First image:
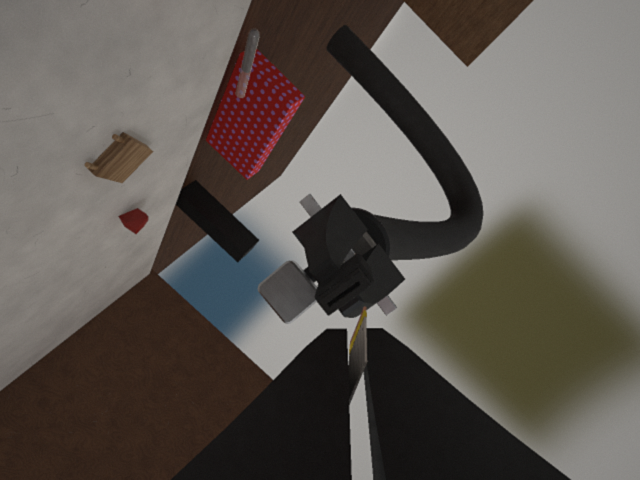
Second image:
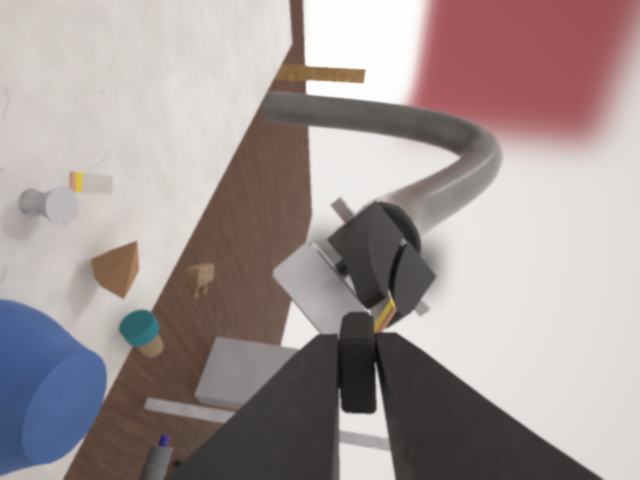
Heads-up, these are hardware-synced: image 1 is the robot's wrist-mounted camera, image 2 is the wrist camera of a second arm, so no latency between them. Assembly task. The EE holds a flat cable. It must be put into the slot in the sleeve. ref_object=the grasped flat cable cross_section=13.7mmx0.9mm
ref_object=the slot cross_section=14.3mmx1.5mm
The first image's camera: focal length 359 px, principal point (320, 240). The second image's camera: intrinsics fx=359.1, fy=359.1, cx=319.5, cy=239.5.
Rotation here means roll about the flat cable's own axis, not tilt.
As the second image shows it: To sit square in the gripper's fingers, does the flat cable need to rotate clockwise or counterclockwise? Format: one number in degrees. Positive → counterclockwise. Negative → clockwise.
-22
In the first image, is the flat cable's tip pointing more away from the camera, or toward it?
away
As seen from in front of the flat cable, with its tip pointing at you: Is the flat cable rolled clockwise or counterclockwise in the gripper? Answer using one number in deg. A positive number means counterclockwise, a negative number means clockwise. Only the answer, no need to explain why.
22
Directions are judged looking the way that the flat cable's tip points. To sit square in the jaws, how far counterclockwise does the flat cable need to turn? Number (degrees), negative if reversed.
22
